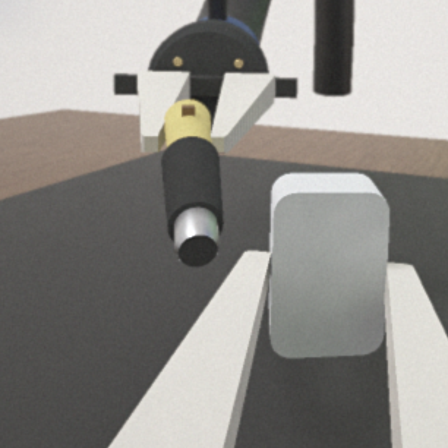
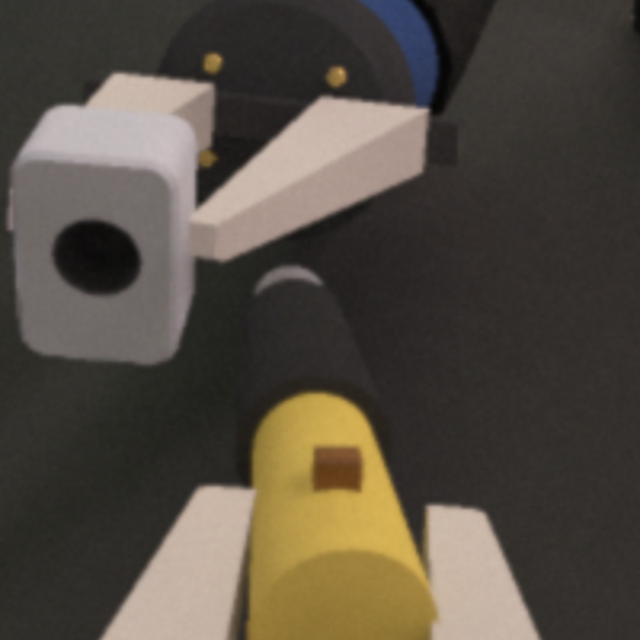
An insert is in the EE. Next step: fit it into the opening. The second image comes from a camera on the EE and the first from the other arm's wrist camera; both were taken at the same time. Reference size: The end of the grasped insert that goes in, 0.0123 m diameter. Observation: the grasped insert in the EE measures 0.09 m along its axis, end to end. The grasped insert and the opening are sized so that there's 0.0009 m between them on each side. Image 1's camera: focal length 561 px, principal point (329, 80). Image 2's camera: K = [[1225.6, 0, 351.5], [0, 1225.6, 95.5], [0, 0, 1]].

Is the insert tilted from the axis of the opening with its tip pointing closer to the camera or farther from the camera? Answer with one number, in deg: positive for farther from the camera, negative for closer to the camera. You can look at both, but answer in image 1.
+14
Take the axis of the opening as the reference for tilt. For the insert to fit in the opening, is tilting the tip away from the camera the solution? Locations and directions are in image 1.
No
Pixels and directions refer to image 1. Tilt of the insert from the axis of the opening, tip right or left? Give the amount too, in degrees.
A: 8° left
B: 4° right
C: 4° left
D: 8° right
D
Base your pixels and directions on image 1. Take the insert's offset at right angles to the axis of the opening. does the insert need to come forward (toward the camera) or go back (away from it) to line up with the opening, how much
forward, 1.8 mm
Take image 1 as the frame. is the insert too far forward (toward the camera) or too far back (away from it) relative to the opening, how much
too far back, 1.8 mm
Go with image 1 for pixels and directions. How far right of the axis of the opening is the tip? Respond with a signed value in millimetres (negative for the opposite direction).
-33.2
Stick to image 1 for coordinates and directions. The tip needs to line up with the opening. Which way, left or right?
Right
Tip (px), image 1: (197, 251)
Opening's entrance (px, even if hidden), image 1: (320, 240)
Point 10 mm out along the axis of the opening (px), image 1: (316, 227)
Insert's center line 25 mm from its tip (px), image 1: (194, 202)
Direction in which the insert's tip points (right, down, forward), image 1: [0.26, 0.33, -0.91]
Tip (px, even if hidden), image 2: (288, 297)
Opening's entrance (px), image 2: (96, 258)
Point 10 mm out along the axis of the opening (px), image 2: (82, 291)
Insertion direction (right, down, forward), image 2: [0.05, -0.42, 0.91]
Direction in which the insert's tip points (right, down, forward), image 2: [-0.11, -0.21, 0.97]
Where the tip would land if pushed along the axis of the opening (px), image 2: (289, 290)
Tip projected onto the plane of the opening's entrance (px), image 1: (197, 254)
